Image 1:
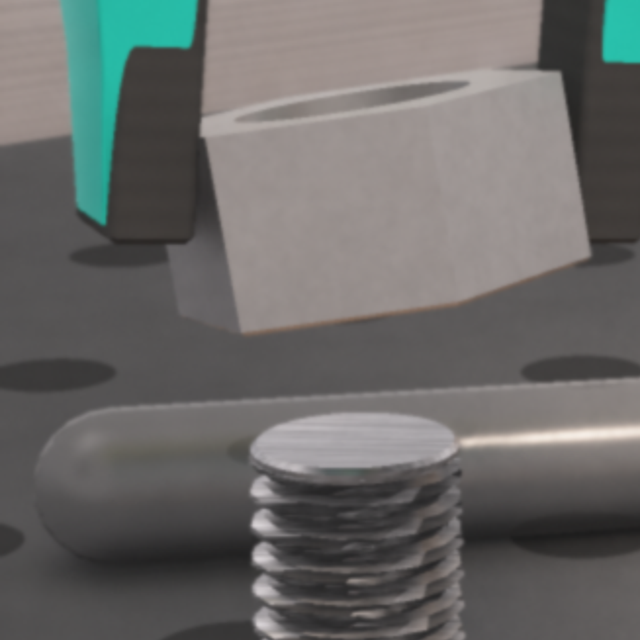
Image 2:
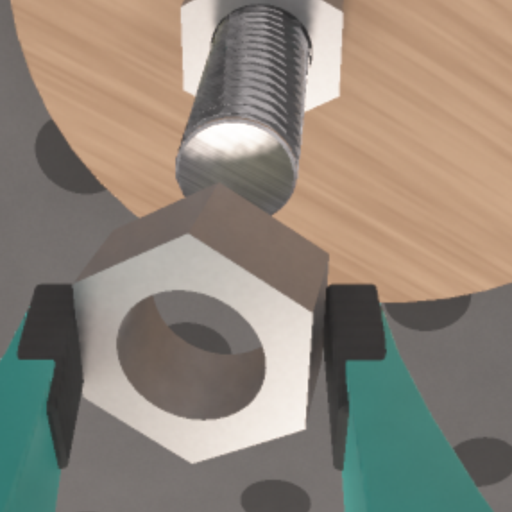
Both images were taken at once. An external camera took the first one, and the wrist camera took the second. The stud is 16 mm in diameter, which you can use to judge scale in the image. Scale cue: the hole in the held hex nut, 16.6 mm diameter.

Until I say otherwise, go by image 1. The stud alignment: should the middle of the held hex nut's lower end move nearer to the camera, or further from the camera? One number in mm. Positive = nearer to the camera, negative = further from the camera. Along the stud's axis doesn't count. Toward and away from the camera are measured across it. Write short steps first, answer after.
Image 1: leading end at (385, 289), stud at (355, 439)
Image 2: leading end at (219, 295), stud at (235, 174)
Let g be the gap along the axis, d the offset away from image 1's camera, and s the offset to the right in image 1
s ≈ 2.3 mm
In image 1 it looks 10.6 mm out along the axis: 0.96 g + 0.28 d = 10.6
In image 2 it looks 14.5 mm out along the axis: 0.52 g - 0.84 d + 0.14 s = 14.5
Solving: g = 13.5 mm, d = -8.5 mm
=> -8.5

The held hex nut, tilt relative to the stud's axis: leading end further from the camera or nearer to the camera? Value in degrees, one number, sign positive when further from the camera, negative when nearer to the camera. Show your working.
If it were straight, the held hex nut would be seen about 76° from end-on
It's seen about 82° from end-on
Its back end leans 82 - 76 = 6° further from the camera, so its leading end points nearer to the camera
=> -6

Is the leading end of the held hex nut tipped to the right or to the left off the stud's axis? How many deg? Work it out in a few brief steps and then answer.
Leading end at (385, 289)
10 mm back along its center line: (361, 151)
If it were straight, that would be at (383, 151)
The difference has a component of 22.1 px to the left
At about 14.47 px/mm, that's 22.1 / 14.47 = 1.5 mm
Its back end leans asin(1.5 / 10) = 9° that way, so its leading end points to the right
=> 9 degrees right
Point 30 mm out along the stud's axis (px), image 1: (349, 42)
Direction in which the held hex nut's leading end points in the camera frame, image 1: [0.14, 0.98, 0.15]
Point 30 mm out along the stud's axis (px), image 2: (204, 329)
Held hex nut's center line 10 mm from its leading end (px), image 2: (198, 340)
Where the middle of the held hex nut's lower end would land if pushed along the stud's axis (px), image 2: (231, 231)
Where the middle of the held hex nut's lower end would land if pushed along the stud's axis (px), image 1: (388, 472)
